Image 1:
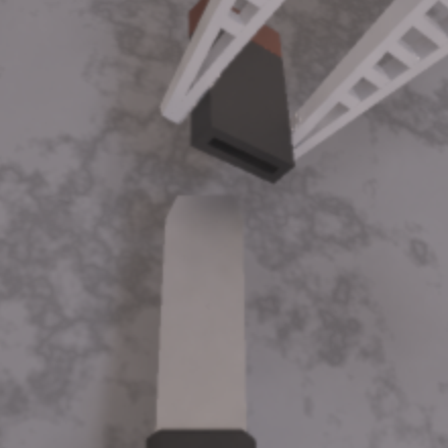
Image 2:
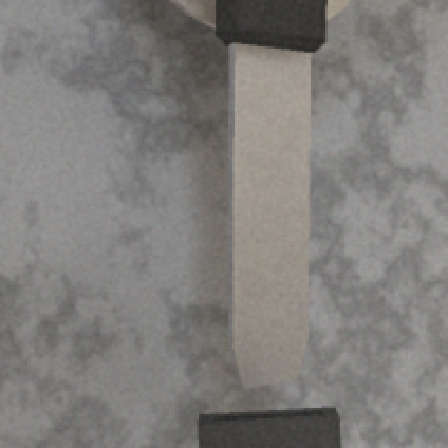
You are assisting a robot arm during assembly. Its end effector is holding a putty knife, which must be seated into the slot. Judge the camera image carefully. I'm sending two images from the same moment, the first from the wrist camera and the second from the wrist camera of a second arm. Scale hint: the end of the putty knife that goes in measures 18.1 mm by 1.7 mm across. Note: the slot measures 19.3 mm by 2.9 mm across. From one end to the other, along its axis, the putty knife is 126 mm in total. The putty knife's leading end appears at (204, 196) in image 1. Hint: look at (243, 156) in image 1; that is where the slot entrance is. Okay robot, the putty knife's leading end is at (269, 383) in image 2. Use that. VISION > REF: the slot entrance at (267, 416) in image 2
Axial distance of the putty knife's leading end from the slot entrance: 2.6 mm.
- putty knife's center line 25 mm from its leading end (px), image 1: (203, 280)
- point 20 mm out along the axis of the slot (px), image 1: (248, 224)
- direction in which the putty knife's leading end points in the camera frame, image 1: [-0.02, -0.85, 0.53]
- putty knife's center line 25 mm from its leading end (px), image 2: (269, 252)
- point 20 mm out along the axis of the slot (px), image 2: (261, 303)
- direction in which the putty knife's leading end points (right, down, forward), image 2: [-0.01, 0.99, 0.11]
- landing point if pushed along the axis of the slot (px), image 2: (270, 397)
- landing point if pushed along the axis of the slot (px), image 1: (204, 187)
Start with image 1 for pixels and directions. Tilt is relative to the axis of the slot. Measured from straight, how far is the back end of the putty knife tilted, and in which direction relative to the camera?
2°, toward the camera
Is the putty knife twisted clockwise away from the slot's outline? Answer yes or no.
No
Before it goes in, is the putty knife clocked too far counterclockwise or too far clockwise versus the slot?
counterclockwise
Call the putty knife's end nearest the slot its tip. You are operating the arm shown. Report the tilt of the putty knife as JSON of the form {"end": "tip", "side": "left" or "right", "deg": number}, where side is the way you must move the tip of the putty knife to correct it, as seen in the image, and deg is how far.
{"end": "tip", "side": "left", "deg": 2}
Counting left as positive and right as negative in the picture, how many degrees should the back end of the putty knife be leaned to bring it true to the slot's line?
-2°
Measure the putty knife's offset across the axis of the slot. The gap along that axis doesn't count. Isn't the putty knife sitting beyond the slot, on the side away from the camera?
Yes
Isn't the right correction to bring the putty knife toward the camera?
Yes
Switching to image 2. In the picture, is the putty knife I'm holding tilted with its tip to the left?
Yes
